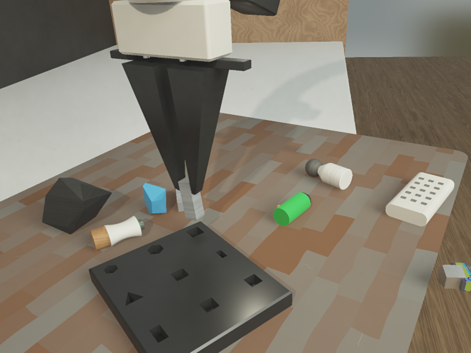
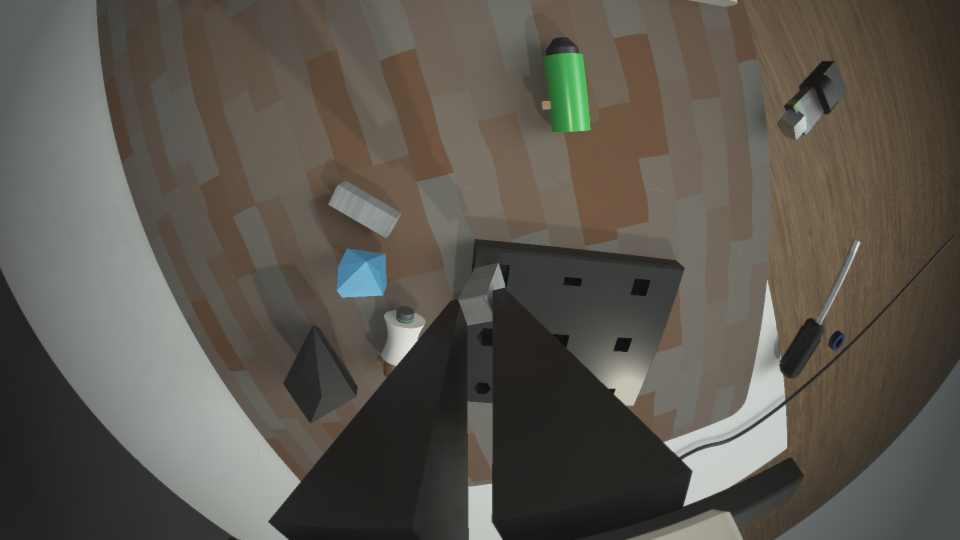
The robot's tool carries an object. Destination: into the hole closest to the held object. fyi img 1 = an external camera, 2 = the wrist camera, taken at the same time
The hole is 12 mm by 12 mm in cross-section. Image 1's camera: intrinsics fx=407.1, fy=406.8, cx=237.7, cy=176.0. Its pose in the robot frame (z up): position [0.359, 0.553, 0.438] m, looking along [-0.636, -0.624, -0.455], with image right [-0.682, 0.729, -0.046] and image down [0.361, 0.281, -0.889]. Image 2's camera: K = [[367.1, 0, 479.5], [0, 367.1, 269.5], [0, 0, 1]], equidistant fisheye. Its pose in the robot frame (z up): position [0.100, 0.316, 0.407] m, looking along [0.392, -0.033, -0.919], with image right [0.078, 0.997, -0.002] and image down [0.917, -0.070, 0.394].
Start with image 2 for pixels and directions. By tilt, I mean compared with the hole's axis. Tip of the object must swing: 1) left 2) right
1
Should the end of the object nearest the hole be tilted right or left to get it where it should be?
left
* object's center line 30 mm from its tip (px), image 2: [478, 304]
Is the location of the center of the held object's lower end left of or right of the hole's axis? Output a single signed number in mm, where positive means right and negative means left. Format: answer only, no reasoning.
-3
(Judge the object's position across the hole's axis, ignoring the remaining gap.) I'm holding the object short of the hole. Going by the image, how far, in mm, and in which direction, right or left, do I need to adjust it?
3 mm, right
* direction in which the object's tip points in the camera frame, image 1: [0.15, 0.94, 0.32]
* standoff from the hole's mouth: 11 mm
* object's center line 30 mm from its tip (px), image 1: [188, 185]
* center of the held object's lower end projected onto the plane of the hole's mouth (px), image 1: [196, 228]
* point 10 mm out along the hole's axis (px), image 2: [497, 283]
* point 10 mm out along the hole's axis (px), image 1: [193, 222]
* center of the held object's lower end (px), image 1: [195, 217]
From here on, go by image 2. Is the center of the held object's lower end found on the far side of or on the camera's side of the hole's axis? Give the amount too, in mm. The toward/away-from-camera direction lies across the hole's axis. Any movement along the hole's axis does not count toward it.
camera's side, 5 mm
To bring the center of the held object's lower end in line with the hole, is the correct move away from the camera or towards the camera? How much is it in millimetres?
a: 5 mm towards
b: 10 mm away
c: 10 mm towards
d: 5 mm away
d
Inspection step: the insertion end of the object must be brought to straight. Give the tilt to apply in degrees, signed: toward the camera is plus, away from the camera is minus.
2.1°
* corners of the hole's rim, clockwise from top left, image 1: [185, 231], [197, 226], [204, 232], [192, 237]
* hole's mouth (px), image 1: [194, 231]
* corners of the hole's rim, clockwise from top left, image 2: [486, 263], [509, 265], [506, 286], [483, 284]
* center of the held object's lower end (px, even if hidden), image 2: [490, 276]
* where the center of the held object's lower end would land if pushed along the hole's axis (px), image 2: [489, 266]
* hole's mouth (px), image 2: [496, 275]
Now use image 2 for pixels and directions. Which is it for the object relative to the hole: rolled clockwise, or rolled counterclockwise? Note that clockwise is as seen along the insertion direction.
counterclockwise
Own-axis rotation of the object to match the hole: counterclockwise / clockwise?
clockwise
